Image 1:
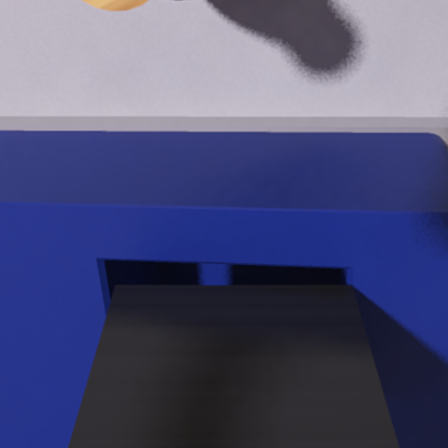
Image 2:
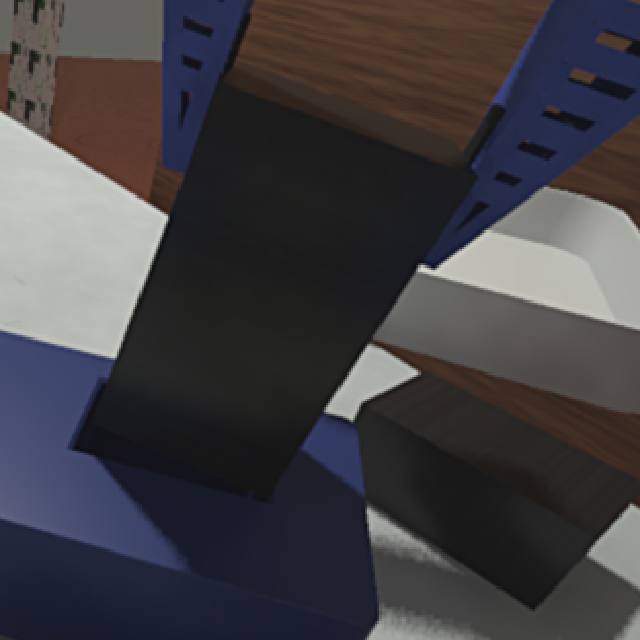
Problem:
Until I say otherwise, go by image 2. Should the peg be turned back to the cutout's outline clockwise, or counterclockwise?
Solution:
counterclockwise
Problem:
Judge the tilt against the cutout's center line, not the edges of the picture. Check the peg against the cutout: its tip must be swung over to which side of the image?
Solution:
Right
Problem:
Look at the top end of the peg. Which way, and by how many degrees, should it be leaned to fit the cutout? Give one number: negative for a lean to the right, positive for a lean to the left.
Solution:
+8°
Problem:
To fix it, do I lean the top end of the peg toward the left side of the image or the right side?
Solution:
Left side
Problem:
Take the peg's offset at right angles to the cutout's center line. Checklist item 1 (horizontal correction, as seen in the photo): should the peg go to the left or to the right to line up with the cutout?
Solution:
Left
